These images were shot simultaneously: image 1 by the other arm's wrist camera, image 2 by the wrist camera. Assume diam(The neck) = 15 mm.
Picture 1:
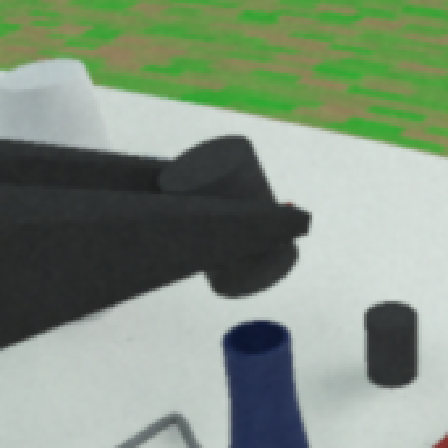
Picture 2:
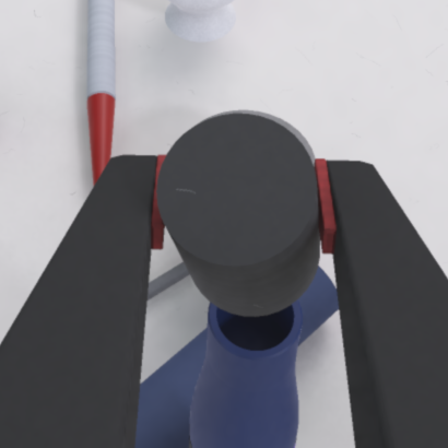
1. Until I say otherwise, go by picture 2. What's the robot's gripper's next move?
Tilt the held cap's top 6 deg right and 16 deg to the far side, pivoting on its lower end. Shift the held cap 0.0014 m right and 0.0021 m to the near side. Then push it straight on.

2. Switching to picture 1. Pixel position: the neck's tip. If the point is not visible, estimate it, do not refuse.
(256,337)

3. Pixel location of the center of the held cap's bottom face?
(254,268)

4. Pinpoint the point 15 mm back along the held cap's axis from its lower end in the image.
(227,210)

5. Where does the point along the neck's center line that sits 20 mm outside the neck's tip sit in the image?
(247,255)

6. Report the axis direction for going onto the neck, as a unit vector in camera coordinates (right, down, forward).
[0.04, 0.78, 0.63]

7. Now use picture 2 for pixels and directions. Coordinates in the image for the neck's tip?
(255,314)

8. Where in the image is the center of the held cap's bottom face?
(252,249)

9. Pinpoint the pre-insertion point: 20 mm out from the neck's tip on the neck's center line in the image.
(262,245)

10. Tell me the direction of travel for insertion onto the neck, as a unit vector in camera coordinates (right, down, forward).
[-0.02, 0.68, 0.73]

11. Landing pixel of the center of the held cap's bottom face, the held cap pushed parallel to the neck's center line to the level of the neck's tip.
(247,301)

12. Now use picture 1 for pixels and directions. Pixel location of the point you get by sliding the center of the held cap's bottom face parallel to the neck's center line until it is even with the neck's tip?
(261,331)
